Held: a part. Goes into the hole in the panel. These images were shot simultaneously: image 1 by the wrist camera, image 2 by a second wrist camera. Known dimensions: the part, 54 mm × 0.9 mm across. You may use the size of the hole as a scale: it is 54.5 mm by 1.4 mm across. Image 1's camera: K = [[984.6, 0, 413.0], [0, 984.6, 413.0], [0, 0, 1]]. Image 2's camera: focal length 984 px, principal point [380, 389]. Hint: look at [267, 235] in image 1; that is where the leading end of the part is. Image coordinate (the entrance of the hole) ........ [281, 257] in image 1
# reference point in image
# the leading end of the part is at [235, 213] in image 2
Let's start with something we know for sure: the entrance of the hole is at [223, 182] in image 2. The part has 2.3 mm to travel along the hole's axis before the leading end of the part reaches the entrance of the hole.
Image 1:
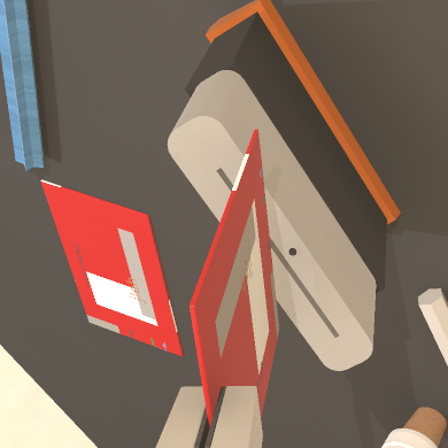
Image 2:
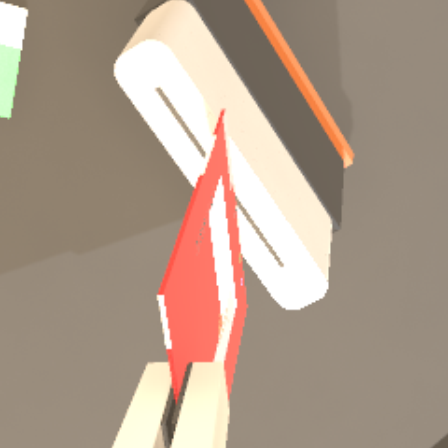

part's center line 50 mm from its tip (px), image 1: [240, 336]
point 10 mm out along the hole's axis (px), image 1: [277, 275]
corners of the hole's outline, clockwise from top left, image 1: [218, 173], [223, 170], [338, 333], [333, 335]
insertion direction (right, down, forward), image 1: [-0.01, -0.58, 0.81]
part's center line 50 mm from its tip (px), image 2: [208, 319]
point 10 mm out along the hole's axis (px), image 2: [218, 199]
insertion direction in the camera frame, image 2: [-0.01, -0.58, 0.81]
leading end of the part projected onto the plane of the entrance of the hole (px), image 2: [236, 209]
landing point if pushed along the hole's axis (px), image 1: [268, 231]
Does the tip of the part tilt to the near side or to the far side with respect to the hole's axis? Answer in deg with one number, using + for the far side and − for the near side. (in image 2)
-1
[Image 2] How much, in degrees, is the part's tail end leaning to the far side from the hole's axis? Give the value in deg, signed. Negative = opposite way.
1
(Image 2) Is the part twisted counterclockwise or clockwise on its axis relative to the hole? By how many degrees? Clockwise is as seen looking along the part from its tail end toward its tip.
clockwise, 29°
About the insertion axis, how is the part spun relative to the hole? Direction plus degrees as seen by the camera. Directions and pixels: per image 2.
CW 29°
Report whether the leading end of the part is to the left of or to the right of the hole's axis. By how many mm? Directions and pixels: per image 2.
right, 4.8 mm
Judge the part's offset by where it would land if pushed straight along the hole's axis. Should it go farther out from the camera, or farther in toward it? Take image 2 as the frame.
Farther in toward the camera, 6.2 mm.
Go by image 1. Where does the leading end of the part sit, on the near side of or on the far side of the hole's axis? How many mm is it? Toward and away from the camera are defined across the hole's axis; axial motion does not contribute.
near side, 6.3 mm
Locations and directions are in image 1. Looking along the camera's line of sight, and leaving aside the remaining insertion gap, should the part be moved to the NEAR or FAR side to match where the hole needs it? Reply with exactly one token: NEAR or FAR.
FAR
